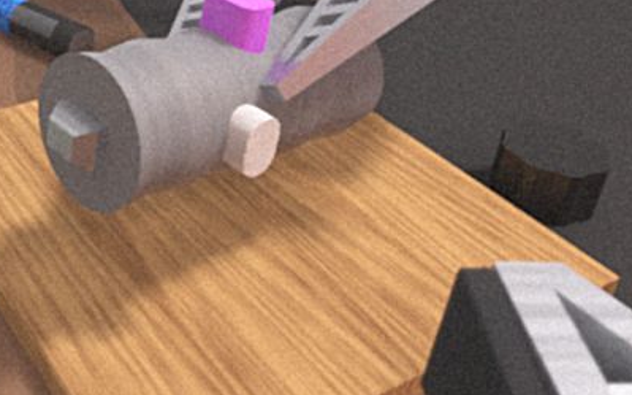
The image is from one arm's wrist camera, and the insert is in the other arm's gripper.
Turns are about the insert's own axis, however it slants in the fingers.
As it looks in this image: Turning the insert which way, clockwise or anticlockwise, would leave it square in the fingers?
anticlockwise

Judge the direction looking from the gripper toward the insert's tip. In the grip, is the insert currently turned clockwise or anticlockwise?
anticlockwise

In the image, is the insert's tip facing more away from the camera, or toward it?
toward
